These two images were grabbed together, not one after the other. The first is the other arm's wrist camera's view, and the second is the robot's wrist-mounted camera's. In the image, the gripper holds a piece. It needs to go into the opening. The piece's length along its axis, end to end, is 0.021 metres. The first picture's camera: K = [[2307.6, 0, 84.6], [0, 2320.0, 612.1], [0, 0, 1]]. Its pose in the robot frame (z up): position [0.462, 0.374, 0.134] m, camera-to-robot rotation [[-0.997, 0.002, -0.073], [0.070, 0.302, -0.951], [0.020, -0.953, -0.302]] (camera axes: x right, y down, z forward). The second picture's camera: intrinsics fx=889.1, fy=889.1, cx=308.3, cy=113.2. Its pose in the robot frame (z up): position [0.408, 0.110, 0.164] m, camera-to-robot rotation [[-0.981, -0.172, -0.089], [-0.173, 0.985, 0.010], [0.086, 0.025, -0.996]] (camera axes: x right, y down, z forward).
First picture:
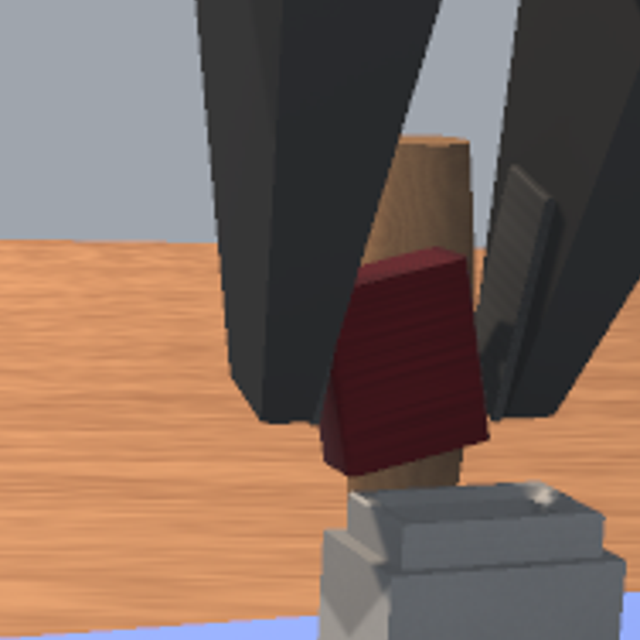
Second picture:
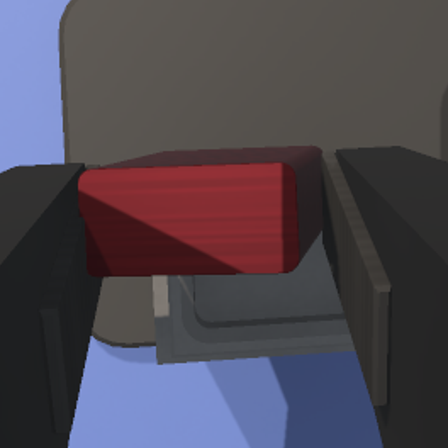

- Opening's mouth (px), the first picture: (475, 502)
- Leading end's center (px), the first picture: (406, 450)
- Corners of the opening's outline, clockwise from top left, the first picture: (379, 495), (531, 486), (572, 508), (416, 518)
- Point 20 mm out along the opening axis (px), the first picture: (488, 323)
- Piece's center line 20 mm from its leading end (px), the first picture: (382, 280)
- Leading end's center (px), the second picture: (240, 190)
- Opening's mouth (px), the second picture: (280, 281)
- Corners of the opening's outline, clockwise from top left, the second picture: (190, 241), (364, 231), (368, 321), (194, 332)
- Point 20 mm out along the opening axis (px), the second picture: (293, 331)
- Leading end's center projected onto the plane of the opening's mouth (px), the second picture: (239, 186)
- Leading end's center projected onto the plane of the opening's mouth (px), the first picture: (404, 480)
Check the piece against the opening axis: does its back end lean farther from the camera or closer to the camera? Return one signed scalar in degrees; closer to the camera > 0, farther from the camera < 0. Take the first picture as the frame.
+5
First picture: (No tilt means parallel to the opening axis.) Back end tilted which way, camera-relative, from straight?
Toward the camera.
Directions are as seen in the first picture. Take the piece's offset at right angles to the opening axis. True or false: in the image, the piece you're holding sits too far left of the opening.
True
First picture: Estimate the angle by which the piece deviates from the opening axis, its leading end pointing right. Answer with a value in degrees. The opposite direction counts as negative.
+11
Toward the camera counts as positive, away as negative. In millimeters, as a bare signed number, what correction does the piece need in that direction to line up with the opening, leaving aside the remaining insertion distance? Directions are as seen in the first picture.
7.7
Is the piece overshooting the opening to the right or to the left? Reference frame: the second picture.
left
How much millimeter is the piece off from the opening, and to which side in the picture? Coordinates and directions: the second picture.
4.3 mm to the left
